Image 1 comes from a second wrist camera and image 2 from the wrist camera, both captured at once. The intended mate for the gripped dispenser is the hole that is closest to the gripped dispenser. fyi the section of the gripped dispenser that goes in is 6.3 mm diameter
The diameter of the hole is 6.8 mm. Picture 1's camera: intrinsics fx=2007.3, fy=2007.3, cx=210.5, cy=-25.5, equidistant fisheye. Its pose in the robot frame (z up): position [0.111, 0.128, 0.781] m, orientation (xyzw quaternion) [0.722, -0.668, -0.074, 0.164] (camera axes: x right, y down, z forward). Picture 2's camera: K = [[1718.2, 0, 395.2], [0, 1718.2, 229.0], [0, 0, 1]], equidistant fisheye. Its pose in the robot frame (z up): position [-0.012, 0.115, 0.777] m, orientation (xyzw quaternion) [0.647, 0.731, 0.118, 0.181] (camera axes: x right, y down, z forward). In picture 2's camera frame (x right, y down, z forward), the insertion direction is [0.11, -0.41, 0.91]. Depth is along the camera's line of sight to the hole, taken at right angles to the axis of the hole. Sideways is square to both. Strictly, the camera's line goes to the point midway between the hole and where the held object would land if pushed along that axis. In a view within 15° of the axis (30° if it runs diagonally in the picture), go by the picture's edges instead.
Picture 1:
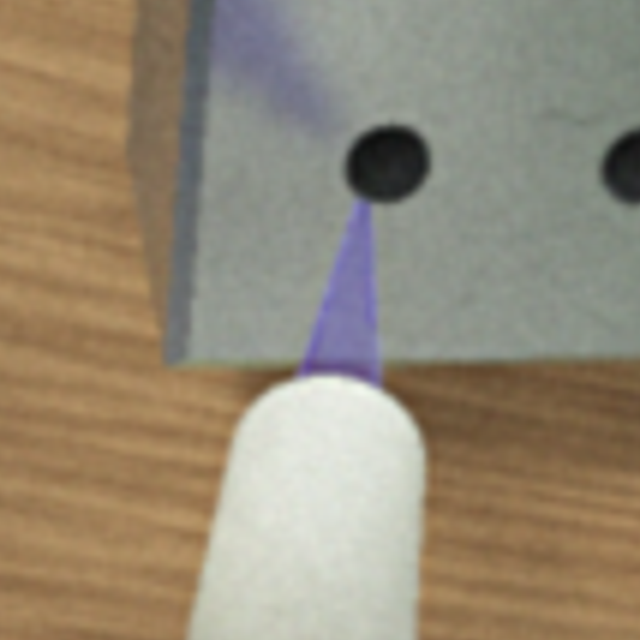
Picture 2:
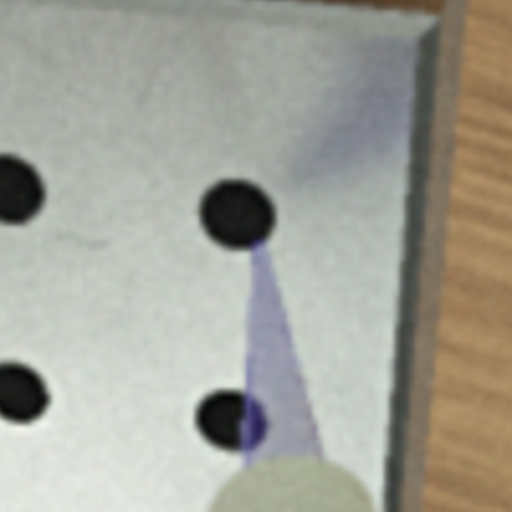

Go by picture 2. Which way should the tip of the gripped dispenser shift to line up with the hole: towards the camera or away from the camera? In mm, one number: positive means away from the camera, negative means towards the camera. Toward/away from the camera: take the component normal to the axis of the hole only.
1.5

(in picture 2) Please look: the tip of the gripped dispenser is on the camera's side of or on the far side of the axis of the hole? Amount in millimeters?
Camera's side, 1.5 mm

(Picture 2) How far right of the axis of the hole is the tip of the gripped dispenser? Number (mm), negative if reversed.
2.8

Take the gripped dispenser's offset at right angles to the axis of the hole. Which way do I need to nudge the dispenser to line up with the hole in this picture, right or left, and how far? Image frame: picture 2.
Left, 2.8 mm

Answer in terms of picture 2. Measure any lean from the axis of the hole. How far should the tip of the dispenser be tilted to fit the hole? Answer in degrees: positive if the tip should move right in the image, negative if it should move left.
+14°

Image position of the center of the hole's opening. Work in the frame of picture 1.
(388, 164)

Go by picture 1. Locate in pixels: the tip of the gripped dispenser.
(362, 207)

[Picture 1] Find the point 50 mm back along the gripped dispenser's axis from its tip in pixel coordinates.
(309, 586)

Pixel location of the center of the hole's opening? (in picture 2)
(237, 215)

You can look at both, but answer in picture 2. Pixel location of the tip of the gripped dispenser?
(259, 247)

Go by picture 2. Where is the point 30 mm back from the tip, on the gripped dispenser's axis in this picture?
(283, 459)

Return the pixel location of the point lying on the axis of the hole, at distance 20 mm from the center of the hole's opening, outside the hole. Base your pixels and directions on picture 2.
(185, 321)

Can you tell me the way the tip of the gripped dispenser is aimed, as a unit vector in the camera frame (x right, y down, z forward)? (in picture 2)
[-0.12, -0.46, 0.88]

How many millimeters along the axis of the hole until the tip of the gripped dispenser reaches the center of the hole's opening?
6.6 mm

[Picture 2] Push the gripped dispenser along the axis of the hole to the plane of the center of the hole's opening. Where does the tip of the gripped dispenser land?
(273, 214)

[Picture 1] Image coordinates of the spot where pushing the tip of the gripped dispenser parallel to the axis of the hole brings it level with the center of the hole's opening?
(347, 169)

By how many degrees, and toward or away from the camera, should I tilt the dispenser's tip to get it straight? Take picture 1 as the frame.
9 degrees, toward the camera.

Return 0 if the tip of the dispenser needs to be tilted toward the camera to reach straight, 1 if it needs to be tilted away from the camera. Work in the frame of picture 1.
0
